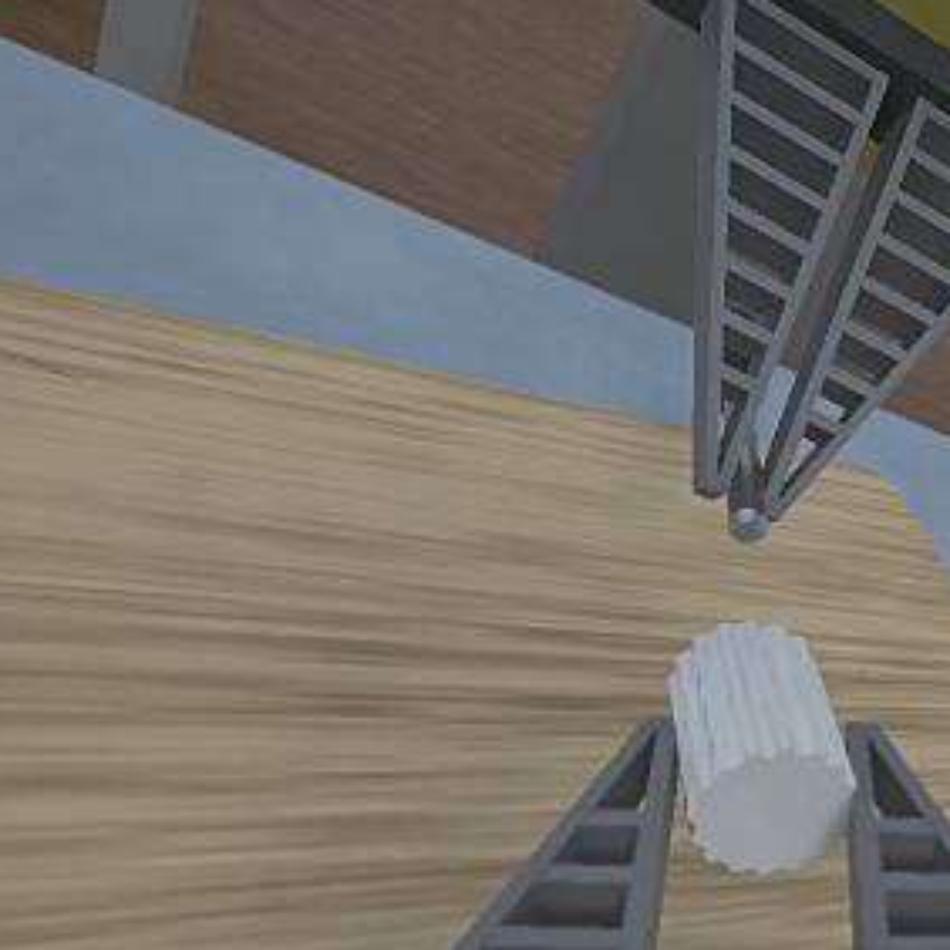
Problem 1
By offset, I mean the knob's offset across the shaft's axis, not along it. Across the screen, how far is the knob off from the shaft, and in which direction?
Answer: 1.8 mm to the left
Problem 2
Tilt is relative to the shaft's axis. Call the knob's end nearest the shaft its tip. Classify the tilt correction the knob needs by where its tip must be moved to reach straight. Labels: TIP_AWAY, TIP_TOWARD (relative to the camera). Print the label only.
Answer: TIP_AWAY
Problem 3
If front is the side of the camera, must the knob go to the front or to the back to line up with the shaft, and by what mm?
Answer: To the front, 2.9 mm.
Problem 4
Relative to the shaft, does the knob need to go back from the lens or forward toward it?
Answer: Forward toward the lens, 2.9 mm.
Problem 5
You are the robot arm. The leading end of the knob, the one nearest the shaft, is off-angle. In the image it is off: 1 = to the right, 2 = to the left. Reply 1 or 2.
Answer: 2
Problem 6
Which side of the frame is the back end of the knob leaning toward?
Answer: Right
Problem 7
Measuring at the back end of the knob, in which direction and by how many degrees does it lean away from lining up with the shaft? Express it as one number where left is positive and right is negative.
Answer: -6°
